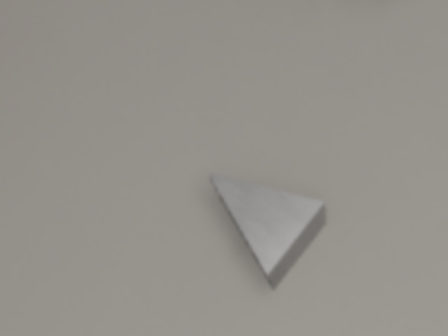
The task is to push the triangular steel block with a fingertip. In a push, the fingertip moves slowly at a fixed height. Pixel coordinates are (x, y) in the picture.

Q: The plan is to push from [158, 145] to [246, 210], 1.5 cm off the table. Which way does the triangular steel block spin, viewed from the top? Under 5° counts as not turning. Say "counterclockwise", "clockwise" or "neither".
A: neither

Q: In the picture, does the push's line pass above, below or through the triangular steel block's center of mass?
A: Through it

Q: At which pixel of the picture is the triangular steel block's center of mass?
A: [269, 226]

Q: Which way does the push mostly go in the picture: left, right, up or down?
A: right
